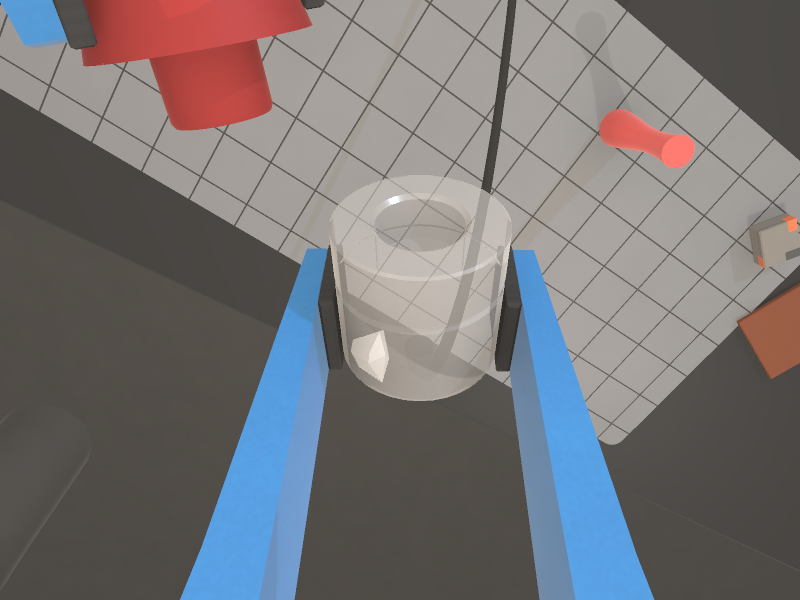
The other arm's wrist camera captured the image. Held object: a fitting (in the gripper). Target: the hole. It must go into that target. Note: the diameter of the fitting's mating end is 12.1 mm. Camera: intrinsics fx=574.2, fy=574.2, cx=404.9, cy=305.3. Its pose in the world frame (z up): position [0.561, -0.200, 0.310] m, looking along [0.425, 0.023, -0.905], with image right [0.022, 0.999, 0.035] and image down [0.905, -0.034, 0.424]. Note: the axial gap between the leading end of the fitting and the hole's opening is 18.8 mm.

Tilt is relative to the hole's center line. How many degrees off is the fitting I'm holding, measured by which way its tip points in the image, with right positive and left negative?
6°

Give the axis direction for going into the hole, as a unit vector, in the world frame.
[0.95, 0.00, -0.30]

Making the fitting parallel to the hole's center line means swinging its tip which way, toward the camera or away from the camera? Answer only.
Away

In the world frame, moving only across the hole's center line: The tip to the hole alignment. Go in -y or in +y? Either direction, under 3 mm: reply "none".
+y

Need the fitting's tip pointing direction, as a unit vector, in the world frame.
[0.99, 0.13, -0.07]

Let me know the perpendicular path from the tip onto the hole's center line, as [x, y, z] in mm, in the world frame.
[-1.4, 23.9, -4.5]

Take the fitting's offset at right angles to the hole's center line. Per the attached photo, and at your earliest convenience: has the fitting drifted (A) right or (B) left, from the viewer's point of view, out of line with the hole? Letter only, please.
B

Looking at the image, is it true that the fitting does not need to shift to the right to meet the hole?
No

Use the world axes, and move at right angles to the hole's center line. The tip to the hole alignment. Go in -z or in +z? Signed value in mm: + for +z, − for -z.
-5

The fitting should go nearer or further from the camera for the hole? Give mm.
Further, 2 mm.

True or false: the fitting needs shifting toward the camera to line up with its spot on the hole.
False

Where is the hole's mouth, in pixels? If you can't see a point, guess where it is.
[420, 220]

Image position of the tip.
[223, 117]

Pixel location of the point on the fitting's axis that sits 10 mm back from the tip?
[197, 25]

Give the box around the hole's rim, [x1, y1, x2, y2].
[374, 195, 466, 247]

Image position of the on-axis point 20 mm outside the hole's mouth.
[421, 86]

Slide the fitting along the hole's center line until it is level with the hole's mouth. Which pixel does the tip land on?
[253, 244]

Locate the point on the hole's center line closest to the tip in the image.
[421, 96]
